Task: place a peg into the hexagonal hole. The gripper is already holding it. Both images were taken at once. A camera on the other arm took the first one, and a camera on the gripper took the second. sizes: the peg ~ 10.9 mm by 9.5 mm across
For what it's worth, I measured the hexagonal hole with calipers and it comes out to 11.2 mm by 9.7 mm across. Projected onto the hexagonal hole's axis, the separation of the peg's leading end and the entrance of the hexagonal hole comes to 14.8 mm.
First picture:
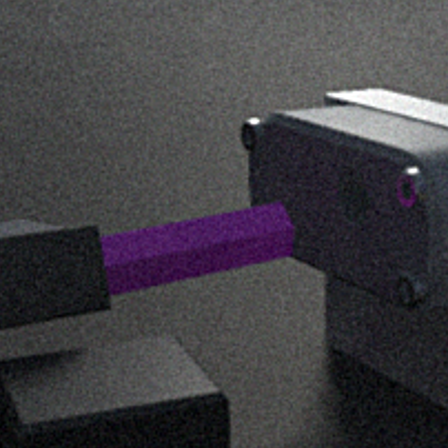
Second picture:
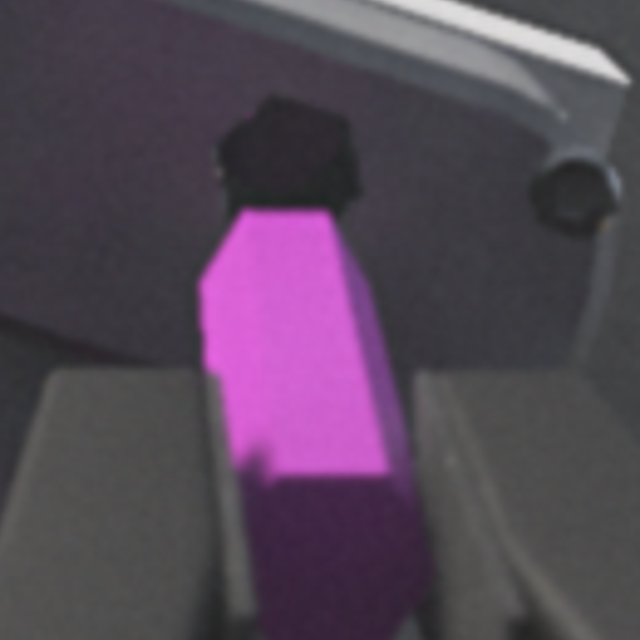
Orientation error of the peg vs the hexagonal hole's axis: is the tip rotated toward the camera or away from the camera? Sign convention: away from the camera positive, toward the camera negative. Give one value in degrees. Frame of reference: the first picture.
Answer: -0.7
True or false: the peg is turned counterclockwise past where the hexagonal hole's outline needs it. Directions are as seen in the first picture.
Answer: True
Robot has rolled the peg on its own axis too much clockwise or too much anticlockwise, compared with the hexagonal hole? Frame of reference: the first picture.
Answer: anticlockwise
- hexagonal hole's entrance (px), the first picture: (352, 195)
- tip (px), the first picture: (279, 230)
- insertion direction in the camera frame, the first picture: [0.77, -0.11, 0.63]
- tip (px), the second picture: (284, 283)
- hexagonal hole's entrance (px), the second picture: (288, 171)
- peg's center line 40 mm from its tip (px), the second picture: (323, 521)
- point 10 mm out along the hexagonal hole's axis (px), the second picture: (298, 204)
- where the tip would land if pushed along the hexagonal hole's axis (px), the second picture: (271, 228)
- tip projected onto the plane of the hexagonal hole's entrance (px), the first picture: (352, 218)
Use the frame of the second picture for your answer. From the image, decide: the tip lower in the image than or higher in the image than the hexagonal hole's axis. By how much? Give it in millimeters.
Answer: lower, 4.1 mm
